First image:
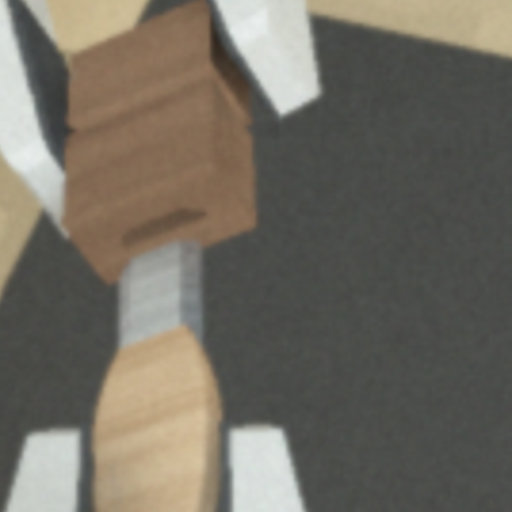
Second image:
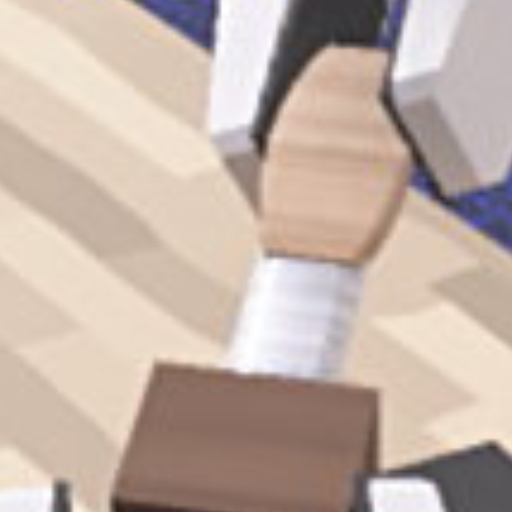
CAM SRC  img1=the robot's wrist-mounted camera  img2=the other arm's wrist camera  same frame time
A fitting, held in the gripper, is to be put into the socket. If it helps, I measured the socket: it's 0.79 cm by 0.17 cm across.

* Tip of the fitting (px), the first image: (158, 253)
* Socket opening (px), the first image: (158, 226)
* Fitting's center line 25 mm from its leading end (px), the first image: (156, 495)
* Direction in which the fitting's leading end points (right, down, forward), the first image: [-0.02, -0.72, 0.69]
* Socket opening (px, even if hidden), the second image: (268, 416)
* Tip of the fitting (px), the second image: (278, 379)
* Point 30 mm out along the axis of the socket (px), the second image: (357, 101)
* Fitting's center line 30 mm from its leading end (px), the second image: (364, 71)
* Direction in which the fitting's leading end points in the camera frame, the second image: [-0.20, 0.71, -0.68]
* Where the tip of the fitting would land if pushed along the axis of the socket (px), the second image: (268, 416)
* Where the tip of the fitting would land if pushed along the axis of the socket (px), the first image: (158, 226)
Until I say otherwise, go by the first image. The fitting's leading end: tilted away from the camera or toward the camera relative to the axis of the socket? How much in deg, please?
0.0 degrees
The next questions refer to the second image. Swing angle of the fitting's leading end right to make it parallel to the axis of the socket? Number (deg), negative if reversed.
-0.1
